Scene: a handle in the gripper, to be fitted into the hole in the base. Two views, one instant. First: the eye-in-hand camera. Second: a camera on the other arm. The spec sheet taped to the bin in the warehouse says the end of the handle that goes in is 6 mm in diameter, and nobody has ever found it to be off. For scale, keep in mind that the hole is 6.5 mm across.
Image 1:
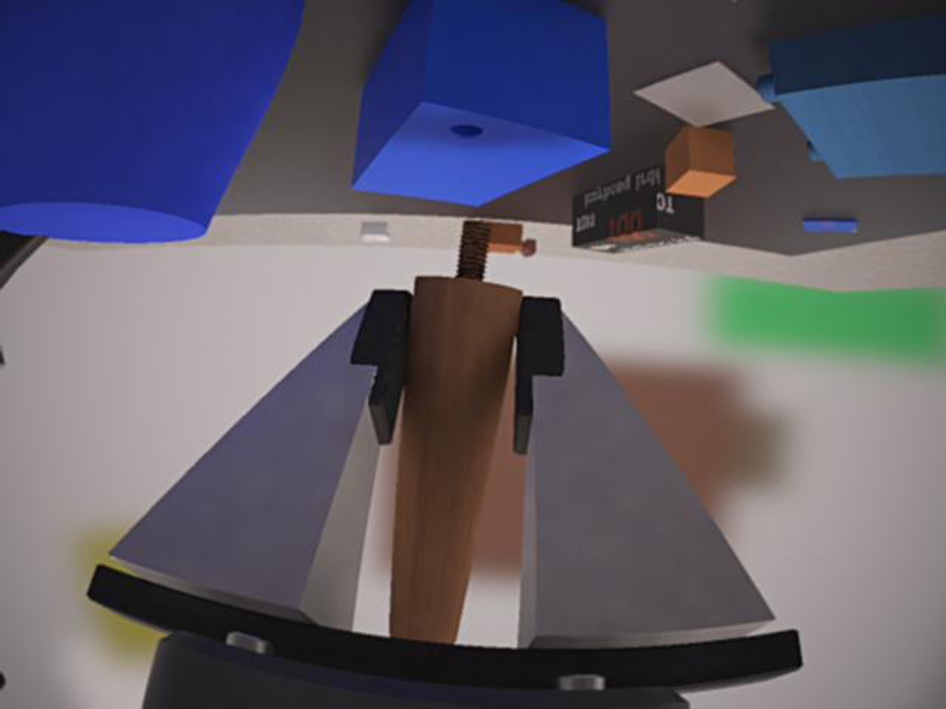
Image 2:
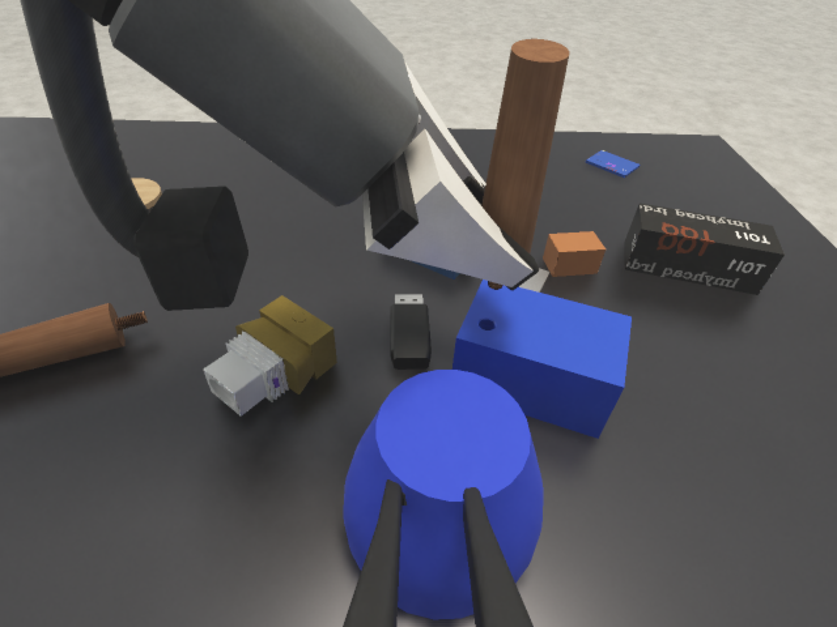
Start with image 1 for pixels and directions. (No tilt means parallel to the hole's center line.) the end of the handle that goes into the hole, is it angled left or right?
right

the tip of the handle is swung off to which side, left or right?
right

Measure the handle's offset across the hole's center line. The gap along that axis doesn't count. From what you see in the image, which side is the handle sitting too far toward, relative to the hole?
The right

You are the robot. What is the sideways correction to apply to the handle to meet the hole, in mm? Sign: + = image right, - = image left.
-3.1 mm

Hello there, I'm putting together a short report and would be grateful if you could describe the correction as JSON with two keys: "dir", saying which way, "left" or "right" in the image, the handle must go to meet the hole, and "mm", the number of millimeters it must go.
{"dir": "left", "mm": 3.1}

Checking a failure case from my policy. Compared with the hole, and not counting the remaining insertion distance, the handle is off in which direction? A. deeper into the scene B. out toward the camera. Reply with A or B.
A
